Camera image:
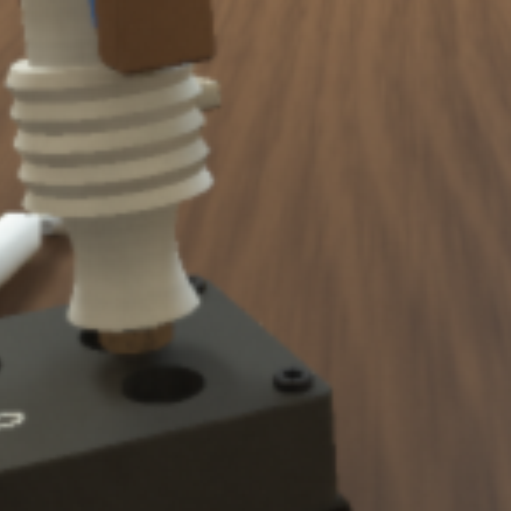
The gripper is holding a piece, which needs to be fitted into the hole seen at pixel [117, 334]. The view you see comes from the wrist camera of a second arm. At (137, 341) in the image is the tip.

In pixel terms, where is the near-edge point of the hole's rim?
(119, 351)

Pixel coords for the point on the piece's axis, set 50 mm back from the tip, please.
(99, 55)

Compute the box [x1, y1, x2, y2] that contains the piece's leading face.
[103, 329, 172, 353]

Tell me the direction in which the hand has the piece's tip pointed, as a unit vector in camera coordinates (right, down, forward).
[0.14, 0.98, 0.12]

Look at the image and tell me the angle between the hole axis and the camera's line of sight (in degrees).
66 degrees

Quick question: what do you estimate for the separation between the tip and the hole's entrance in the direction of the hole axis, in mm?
2.4 mm

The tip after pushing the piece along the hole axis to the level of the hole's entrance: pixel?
(138, 354)

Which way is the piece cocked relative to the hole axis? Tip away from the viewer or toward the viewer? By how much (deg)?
toward, 6 degrees

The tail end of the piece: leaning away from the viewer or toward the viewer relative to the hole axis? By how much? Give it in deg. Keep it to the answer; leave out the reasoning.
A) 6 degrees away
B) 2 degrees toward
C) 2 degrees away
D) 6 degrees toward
A

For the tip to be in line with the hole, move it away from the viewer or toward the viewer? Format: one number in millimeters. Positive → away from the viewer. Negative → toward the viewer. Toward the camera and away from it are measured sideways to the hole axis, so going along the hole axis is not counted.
+8.9

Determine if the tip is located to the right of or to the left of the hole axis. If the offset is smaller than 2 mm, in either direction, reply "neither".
right

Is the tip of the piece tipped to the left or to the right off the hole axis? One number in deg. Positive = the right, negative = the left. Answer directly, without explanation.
+3
